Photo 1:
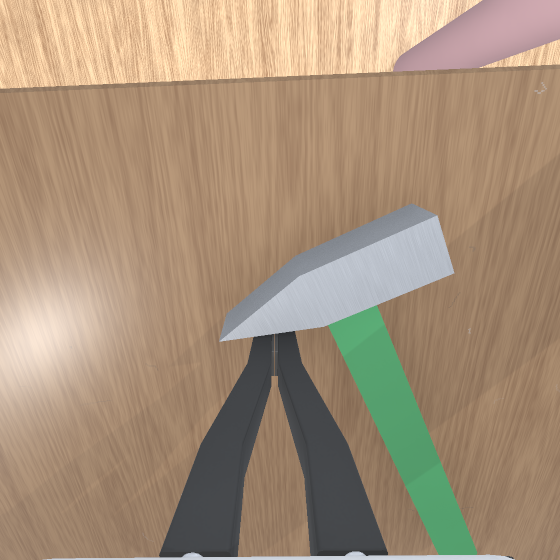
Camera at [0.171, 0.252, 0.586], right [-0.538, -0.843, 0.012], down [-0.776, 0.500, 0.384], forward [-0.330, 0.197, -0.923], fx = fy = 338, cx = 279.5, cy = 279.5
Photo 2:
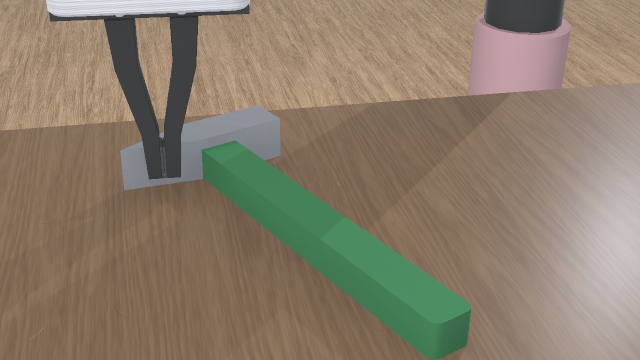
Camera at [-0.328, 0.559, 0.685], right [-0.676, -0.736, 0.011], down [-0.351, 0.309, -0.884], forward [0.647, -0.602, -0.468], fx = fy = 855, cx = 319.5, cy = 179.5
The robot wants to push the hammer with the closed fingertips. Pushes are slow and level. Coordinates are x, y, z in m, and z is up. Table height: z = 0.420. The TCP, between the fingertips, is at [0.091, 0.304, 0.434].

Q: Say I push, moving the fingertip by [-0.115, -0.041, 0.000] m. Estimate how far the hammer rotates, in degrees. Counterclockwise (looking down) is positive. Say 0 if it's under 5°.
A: 17

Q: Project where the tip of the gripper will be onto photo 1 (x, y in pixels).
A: [433, 442]

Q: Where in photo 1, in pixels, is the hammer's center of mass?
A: [352, 300]
